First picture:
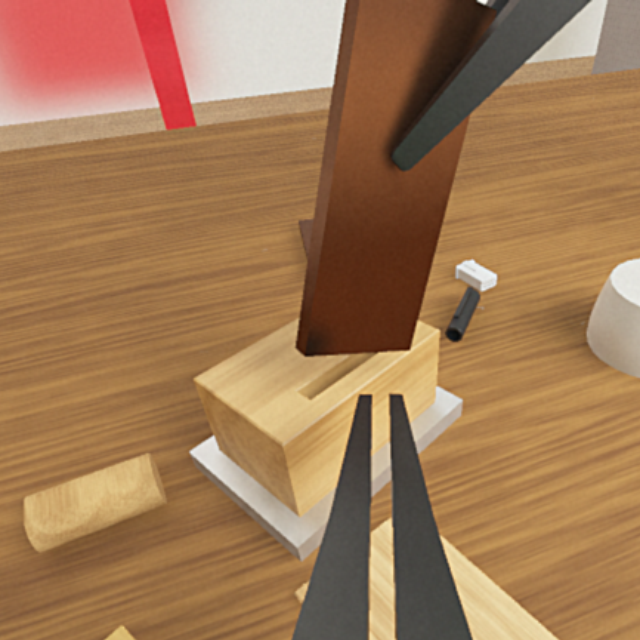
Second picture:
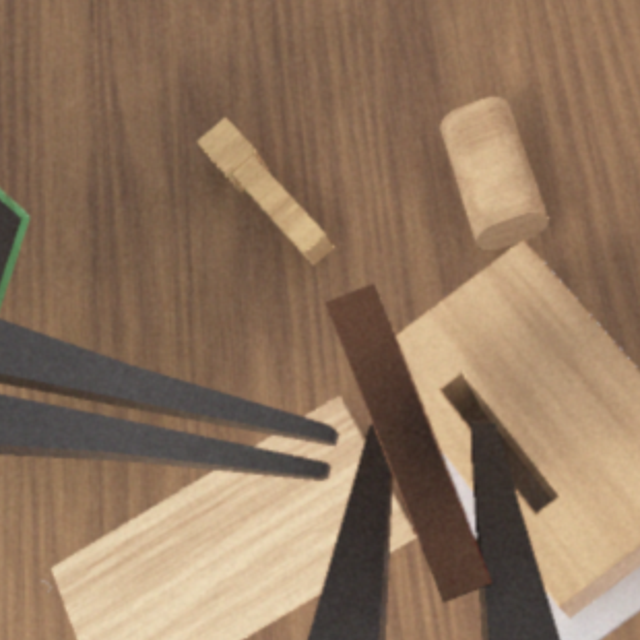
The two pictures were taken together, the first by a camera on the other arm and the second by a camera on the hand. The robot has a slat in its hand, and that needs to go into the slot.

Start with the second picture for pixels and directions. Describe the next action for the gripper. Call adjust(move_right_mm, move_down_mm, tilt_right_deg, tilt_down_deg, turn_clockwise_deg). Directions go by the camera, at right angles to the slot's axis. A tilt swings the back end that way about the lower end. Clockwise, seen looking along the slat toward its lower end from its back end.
adjust(16.0, -2.4, -12, -17, -15)
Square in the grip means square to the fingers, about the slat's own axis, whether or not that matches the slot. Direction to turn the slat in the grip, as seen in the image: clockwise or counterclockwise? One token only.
clockwise
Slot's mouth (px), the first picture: (344, 366)
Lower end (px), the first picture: (355, 349)
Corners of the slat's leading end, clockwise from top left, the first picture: (294, 348), (399, 343), (410, 351), (304, 357)
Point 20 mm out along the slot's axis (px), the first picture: (340, 322)
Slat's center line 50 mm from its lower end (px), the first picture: (387, 191)
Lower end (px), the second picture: (419, 433)
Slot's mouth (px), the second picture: (497, 440)
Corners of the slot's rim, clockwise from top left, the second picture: (439, 388), (462, 371), (559, 495), (535, 513)
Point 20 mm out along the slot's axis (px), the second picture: (485, 418)
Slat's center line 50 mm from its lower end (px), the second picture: (415, 436)
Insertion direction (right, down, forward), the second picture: [0.21, 0.27, 0.94]
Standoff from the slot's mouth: 19.3 mm
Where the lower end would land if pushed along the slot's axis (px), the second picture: (436, 453)
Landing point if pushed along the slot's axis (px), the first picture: (359, 392)
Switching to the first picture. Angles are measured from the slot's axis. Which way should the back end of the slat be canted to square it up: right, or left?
It should be canted left.
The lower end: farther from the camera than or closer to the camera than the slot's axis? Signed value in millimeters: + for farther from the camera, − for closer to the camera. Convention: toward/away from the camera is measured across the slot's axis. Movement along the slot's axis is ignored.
-15.6
